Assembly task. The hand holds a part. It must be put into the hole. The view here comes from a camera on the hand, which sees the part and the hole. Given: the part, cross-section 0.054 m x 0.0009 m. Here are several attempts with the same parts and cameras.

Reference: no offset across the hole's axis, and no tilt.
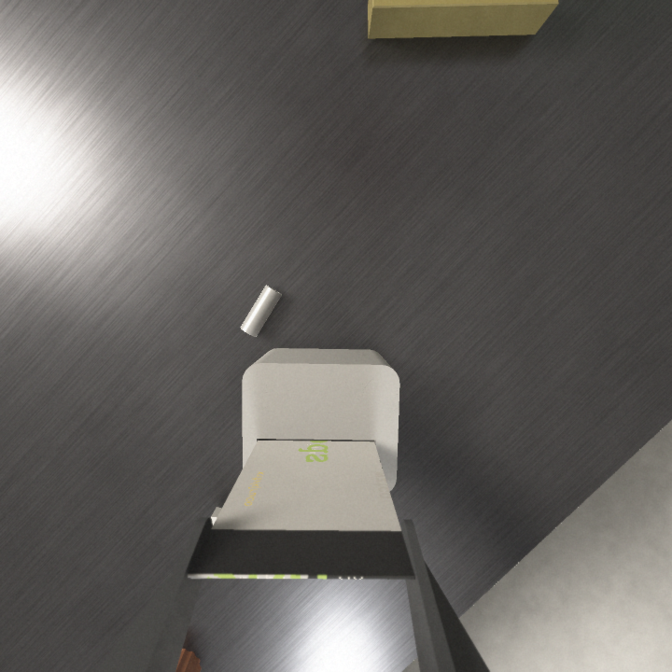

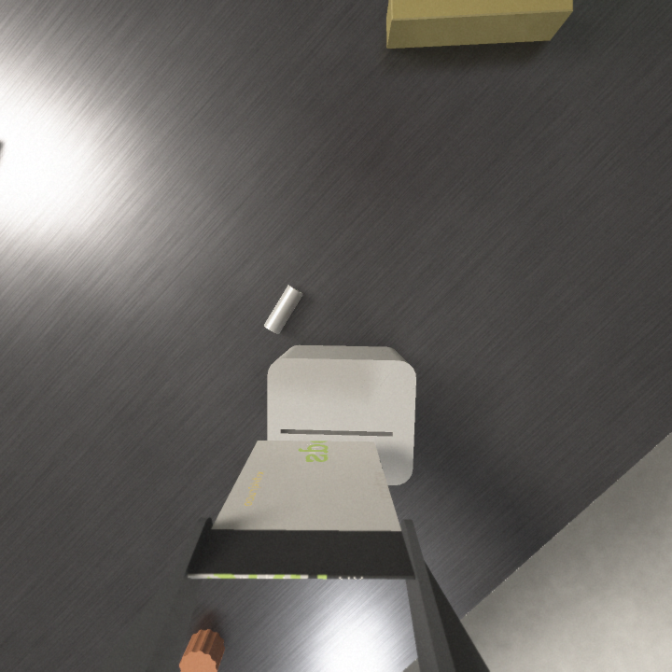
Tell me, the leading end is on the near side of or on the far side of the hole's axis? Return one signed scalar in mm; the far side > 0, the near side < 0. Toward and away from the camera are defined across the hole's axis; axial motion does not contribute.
2

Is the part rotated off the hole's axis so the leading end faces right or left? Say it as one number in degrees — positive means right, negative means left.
-2

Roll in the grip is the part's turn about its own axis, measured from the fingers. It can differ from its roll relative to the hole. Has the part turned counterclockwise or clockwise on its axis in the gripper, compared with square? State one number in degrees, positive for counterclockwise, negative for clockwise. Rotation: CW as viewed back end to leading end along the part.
0

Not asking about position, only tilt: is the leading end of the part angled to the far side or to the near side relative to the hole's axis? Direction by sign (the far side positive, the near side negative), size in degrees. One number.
0

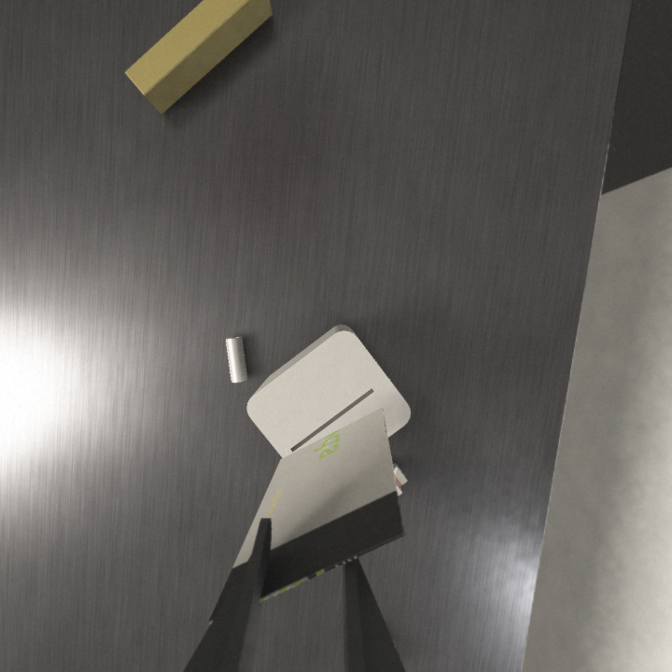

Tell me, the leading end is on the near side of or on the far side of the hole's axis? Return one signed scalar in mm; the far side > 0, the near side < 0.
-3

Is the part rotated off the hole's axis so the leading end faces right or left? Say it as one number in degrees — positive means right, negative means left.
4

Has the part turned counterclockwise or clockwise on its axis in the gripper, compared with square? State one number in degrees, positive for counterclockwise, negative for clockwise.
30

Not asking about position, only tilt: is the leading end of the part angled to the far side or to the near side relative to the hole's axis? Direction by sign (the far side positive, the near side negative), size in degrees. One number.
-3

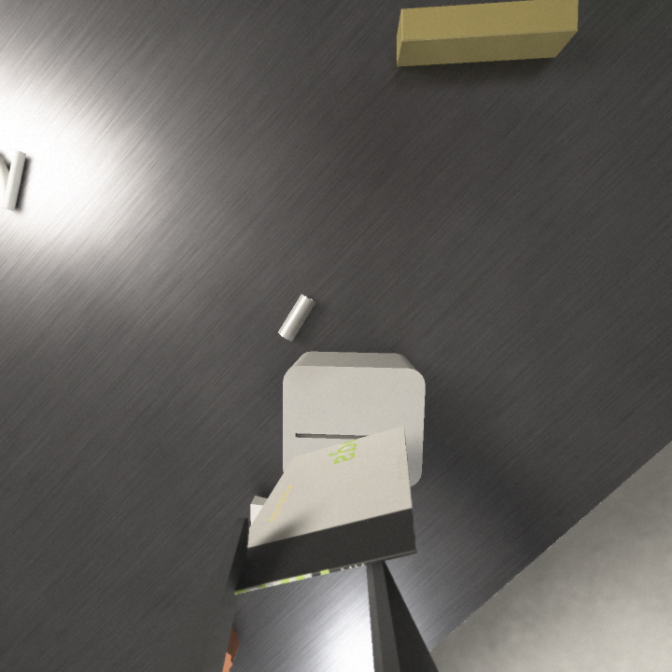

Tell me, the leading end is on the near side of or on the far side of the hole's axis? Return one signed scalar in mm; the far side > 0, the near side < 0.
-5

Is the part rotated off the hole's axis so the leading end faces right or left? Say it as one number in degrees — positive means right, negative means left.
6

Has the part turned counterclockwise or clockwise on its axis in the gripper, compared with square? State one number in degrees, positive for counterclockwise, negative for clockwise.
20

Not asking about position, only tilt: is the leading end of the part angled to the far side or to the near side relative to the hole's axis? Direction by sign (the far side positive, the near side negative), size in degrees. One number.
0

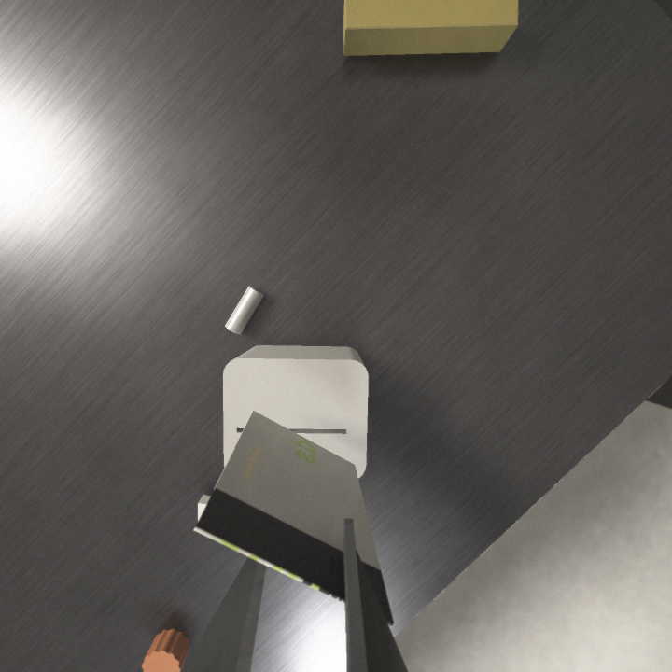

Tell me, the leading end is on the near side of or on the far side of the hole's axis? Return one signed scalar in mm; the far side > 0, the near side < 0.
-3

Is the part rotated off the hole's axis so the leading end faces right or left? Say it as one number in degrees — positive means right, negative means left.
-3

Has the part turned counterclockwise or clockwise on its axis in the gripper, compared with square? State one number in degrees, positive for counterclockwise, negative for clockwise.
-29

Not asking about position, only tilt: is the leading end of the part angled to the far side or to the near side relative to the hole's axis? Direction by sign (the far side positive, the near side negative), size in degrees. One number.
-1
